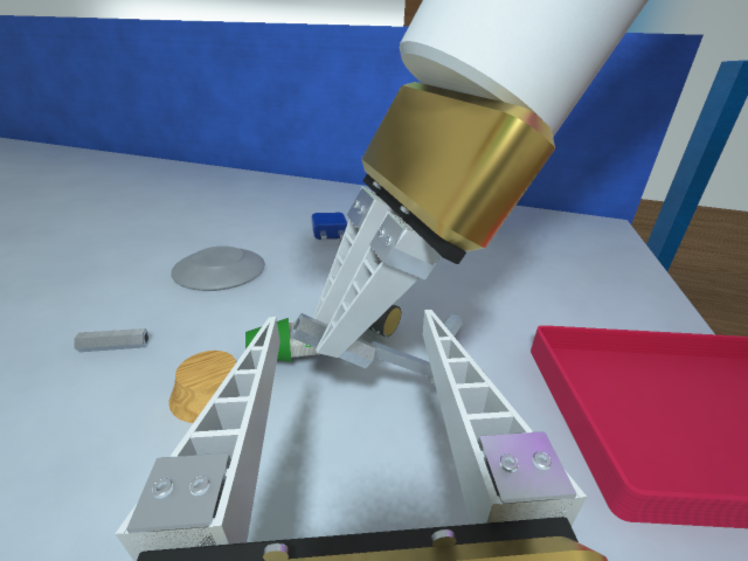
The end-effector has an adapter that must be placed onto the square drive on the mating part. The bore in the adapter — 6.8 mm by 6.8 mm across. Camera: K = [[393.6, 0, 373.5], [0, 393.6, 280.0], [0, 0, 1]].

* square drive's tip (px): [371, 348]
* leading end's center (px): [369, 356]
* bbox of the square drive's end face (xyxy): [367, 340, 376, 356]
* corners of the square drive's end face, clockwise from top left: [373, 340], [376, 347], [370, 356], [367, 349]
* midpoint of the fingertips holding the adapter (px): [322, 342]
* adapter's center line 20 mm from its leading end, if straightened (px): [338, 345]
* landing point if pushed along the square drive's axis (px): [371, 357]
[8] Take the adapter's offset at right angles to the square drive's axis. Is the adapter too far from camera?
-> No
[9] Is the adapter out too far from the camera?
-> No
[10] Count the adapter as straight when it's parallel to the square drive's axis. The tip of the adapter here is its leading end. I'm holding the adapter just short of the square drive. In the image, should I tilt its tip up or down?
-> Up
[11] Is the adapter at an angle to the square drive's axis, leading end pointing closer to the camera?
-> yes
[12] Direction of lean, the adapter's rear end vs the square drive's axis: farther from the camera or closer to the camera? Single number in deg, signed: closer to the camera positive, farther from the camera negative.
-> -7
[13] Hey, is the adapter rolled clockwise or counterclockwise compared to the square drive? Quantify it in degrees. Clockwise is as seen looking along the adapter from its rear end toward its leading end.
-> 16° counterclockwise
